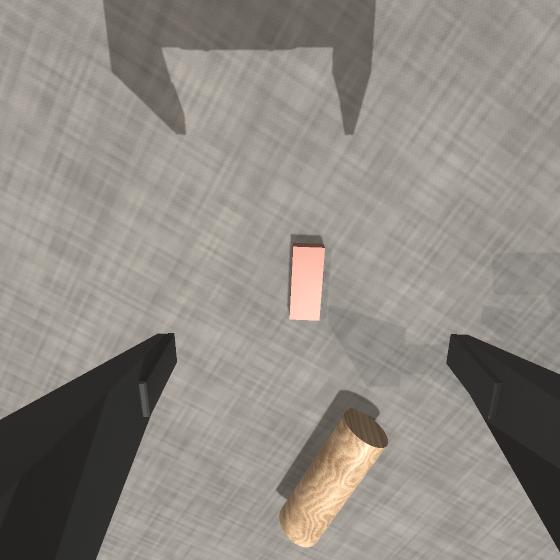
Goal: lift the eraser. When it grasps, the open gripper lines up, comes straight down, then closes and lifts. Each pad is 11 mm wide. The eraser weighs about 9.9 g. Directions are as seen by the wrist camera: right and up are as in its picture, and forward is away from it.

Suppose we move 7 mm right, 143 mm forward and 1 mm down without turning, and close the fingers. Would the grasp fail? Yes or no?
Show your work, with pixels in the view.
Open fingertips: (239, 313) and (371, 314)
Their height above the table: 7 mm
Way in: clear.
The fingers overlap it by 5 mm from their tips.
Width at the pads: 20 mm
Once gripped, the pads press on it head-on.
Weight: about 9.9 g
Center of mass: (306, 282), 23 mm horizontally from the middle of where it's gripped
The pads can hold that.
Answer: No
